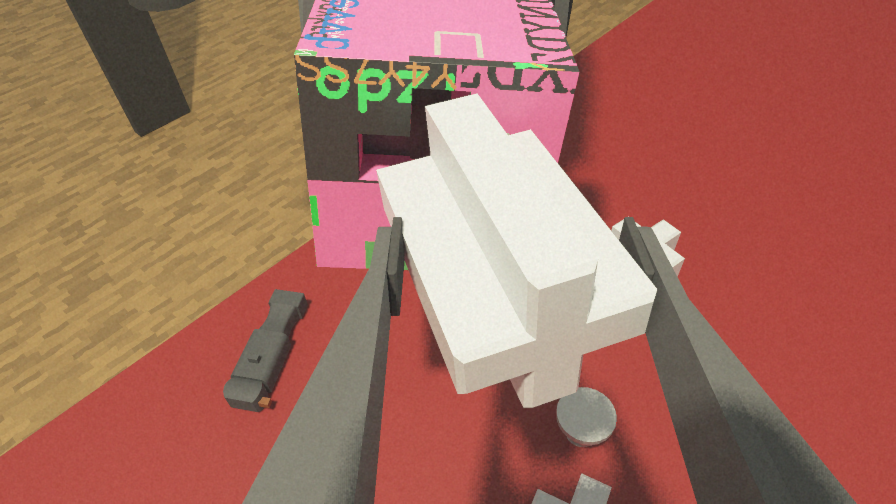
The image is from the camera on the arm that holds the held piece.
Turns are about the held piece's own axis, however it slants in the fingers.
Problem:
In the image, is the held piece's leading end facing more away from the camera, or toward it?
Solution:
away

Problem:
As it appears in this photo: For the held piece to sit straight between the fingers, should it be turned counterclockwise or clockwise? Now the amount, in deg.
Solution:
clockwise, 4°
